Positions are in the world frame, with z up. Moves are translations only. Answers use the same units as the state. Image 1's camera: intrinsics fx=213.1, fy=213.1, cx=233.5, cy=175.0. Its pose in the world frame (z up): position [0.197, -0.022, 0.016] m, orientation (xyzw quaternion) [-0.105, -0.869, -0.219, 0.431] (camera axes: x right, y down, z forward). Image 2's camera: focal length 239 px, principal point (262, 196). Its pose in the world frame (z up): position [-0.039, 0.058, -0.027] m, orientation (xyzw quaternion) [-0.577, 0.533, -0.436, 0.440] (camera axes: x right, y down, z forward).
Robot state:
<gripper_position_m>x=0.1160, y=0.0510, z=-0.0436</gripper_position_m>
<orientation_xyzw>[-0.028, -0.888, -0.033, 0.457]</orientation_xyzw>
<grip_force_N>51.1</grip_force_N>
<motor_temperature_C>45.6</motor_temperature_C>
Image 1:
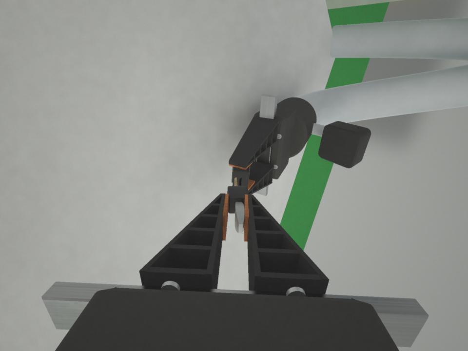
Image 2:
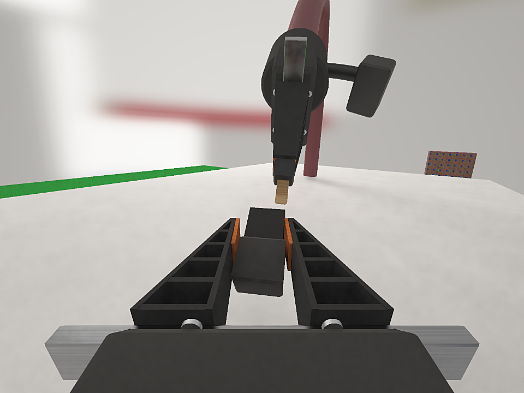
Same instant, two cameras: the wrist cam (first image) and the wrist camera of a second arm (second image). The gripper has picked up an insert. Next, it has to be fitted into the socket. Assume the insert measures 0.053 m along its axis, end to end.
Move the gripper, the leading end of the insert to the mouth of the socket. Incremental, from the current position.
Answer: x=-0.0112, y=0.0068, z=-0.0035
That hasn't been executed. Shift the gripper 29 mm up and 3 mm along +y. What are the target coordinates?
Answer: x=0.1160, y=0.0540, z=-0.0146
